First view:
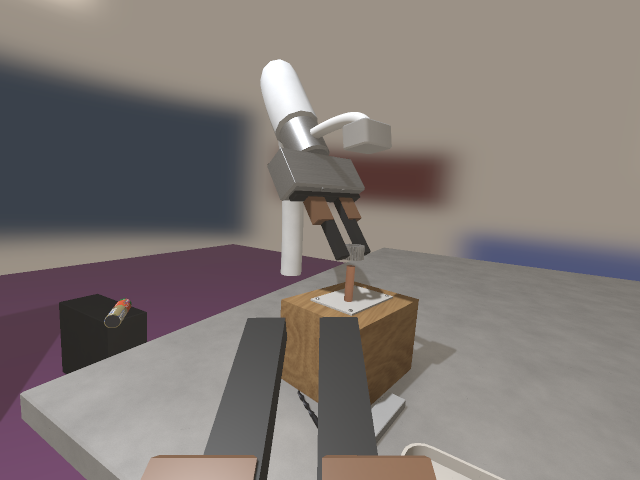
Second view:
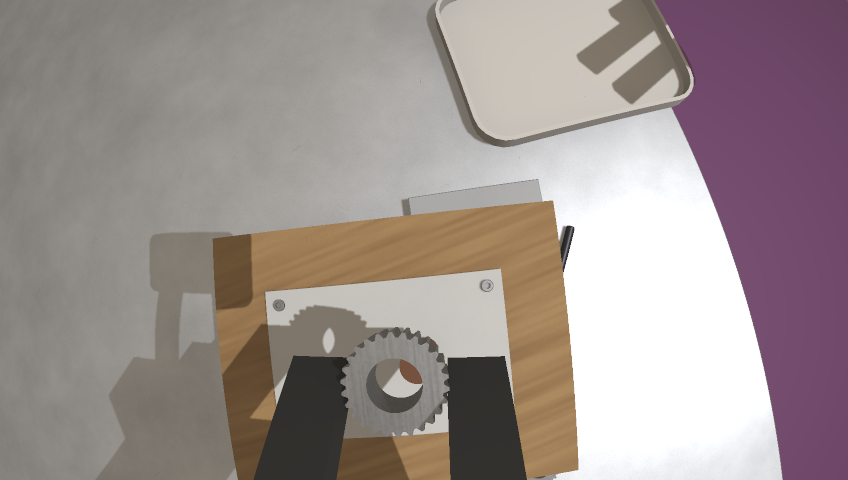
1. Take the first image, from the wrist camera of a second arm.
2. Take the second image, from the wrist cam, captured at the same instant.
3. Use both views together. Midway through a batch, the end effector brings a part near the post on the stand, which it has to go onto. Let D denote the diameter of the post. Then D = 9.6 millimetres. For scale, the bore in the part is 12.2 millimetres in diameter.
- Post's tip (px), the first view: [350, 266]
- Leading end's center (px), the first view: [353, 258]
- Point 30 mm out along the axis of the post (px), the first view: [353, 239]
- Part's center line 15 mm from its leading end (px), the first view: [353, 245]
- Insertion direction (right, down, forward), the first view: [-0.07, 0.99, 0.13]
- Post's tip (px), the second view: [417, 366]
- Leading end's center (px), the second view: [400, 373]
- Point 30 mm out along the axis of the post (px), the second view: [407, 387]
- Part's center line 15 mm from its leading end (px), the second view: [394, 385]
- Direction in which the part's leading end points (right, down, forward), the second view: [0.03, 0.12, 0.99]
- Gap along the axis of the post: 7.6 mm
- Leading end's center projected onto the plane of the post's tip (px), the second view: [403, 369]
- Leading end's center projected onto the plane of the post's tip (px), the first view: [352, 265]
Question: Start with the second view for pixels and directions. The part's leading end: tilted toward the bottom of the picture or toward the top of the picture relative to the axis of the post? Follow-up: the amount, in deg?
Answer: Up, 1 deg
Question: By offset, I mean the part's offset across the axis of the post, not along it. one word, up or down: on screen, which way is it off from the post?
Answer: down
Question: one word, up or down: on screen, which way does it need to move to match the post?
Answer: up
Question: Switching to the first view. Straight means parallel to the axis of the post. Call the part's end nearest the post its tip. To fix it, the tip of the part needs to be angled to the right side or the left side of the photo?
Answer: It needs to be angled to the left side.
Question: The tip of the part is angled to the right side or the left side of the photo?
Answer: It is angled to the right side.
